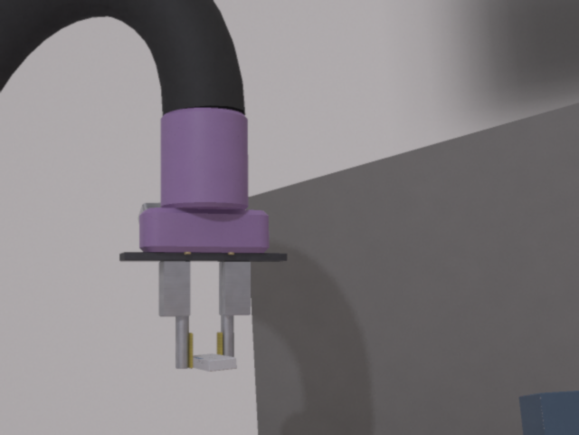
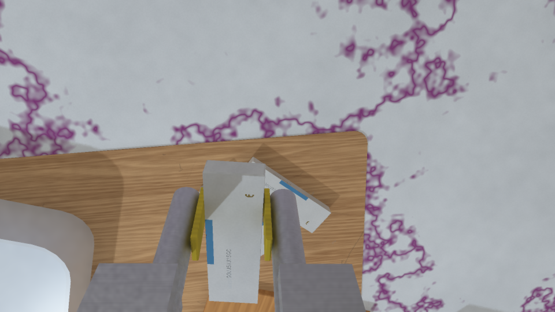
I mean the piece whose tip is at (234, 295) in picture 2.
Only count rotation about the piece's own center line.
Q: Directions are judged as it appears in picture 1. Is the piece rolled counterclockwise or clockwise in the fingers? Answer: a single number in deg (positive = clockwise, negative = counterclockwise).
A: -4

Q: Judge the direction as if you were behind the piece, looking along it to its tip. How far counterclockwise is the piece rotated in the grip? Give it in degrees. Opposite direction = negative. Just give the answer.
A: -4

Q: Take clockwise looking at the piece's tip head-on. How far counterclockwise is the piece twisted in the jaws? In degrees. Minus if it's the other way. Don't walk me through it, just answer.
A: 4

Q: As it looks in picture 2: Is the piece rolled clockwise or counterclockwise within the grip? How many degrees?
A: 4° clockwise

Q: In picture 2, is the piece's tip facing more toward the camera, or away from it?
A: away
